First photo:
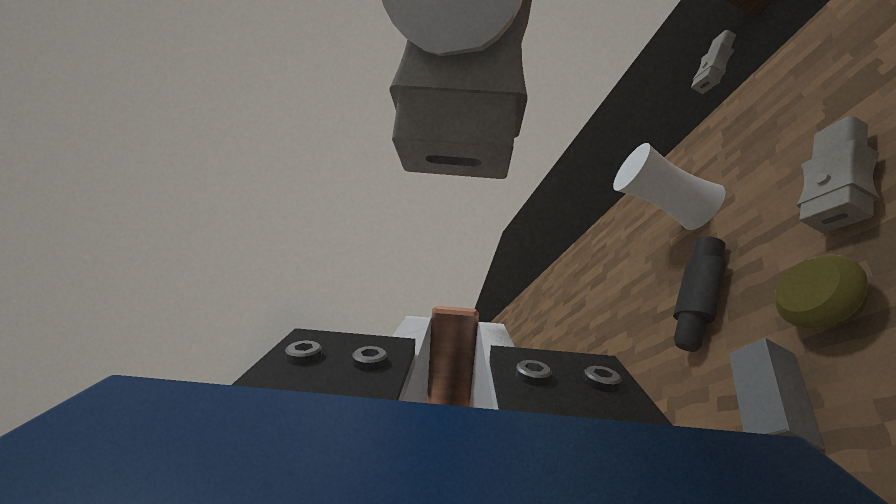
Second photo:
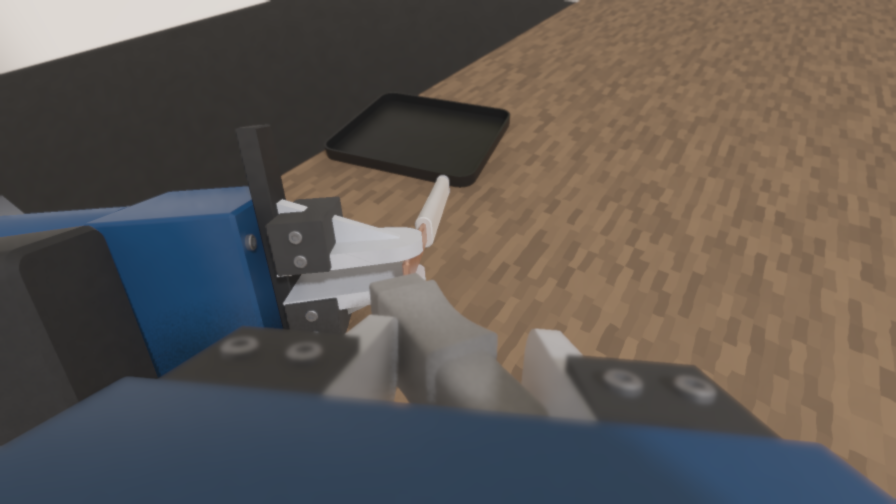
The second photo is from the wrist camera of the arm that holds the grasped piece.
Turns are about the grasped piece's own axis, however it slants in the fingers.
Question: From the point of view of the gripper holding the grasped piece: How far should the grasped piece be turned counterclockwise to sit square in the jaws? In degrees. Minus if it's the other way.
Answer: -4
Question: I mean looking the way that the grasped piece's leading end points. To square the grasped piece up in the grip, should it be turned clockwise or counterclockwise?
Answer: clockwise
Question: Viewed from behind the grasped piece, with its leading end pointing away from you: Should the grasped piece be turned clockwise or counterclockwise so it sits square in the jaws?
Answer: clockwise
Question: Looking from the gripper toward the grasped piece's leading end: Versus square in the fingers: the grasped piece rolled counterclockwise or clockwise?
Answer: counterclockwise
